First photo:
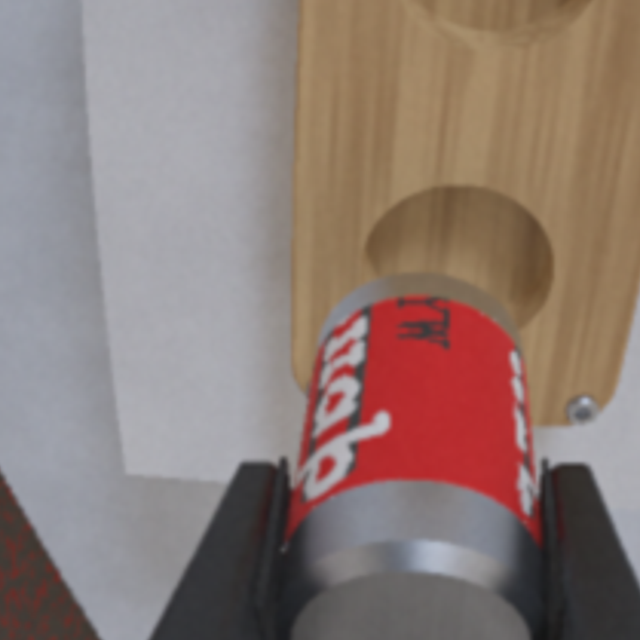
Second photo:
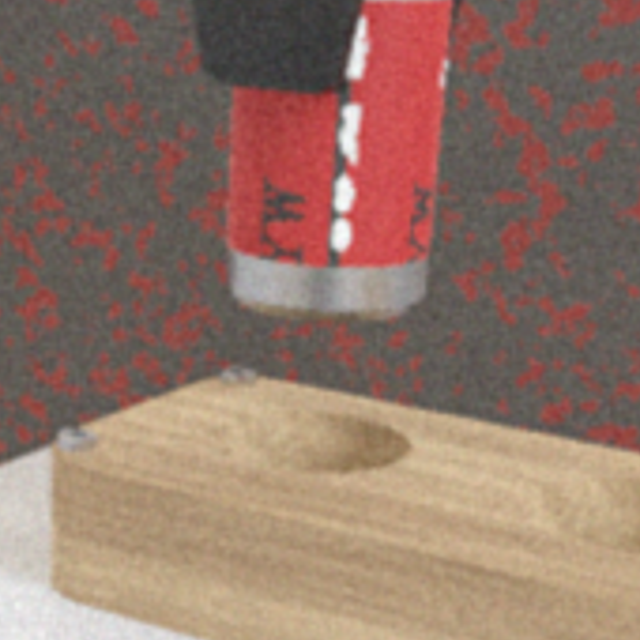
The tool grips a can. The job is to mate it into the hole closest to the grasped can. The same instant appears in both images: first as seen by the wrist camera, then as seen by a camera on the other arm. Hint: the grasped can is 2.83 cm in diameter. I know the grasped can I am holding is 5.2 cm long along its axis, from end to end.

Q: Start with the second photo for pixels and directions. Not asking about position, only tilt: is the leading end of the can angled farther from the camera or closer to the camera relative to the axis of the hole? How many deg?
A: 0°

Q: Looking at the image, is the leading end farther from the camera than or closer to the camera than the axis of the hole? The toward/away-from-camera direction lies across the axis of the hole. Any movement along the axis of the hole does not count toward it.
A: farther

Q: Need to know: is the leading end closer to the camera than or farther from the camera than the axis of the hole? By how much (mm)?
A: farther, 5 mm

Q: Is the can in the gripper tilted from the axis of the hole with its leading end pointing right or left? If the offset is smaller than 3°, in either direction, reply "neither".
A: neither

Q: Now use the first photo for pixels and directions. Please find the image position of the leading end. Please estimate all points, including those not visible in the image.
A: [420, 351]

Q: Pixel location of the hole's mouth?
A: [457, 271]

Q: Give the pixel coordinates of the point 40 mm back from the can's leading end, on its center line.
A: [413, 567]

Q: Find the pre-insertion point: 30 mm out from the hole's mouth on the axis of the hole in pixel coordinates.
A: [459, 393]

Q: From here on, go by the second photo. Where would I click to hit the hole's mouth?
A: [309, 440]

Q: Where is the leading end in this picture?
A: [323, 301]

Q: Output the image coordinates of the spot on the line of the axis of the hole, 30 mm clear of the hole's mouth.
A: [323, 230]

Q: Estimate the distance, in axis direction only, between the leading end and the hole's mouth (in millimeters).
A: 19 mm

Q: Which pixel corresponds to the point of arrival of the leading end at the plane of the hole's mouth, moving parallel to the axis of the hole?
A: [315, 429]

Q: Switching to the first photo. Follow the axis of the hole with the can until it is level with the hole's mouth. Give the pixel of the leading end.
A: [423, 278]
